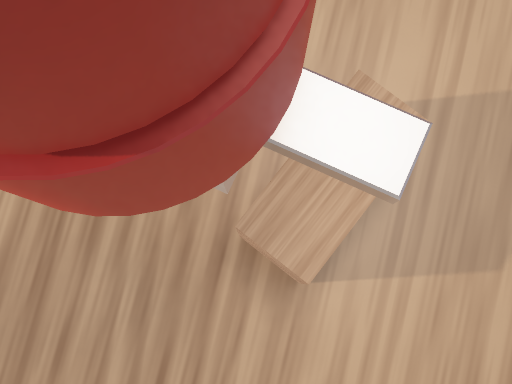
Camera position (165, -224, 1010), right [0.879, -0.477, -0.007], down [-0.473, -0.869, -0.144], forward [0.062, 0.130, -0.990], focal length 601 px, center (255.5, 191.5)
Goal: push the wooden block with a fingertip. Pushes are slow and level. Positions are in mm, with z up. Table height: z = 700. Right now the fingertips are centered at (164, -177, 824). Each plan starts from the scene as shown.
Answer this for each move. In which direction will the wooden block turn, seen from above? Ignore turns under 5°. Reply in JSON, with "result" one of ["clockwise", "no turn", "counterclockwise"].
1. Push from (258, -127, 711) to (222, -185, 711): {"result": "clockwise"}
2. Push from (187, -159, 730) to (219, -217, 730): {"result": "counterclockwise"}
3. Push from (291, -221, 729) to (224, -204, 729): {"result": "counterclockwise"}
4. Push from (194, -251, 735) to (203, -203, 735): {"result": "clockwise"}
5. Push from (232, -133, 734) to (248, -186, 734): {"result": "clockwise"}
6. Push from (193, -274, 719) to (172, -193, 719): {"result": "clockwise"}
